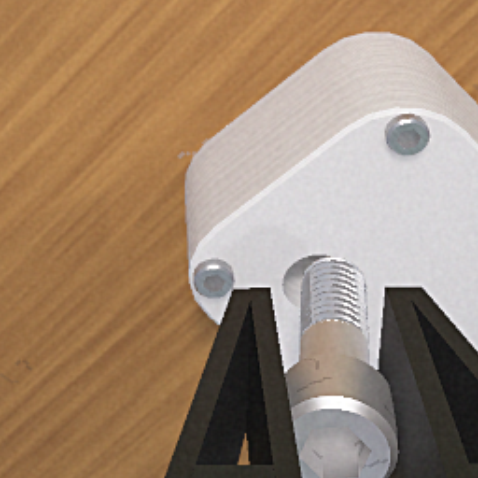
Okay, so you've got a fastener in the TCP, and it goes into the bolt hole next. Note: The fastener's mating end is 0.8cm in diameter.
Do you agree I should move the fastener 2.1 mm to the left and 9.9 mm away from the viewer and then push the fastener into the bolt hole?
Not yet. Swing the fastener's back end 7 degrees to the right and 7 degrees away from the viewer, pivoting on its leading end. Then make that move, and push it straight in.
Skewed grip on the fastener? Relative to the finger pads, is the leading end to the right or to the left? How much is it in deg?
8 degrees right
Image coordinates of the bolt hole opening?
(317, 283)
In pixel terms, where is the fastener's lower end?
(333, 282)
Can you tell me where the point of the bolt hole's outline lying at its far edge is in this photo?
(323, 310)
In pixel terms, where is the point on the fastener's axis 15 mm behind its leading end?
(334, 360)
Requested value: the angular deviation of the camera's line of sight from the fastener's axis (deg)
34
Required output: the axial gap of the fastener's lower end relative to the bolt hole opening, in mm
12.4
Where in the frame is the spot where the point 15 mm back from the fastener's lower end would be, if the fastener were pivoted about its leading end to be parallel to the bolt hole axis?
(353, 370)
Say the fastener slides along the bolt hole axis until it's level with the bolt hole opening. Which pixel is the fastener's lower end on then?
(320, 221)
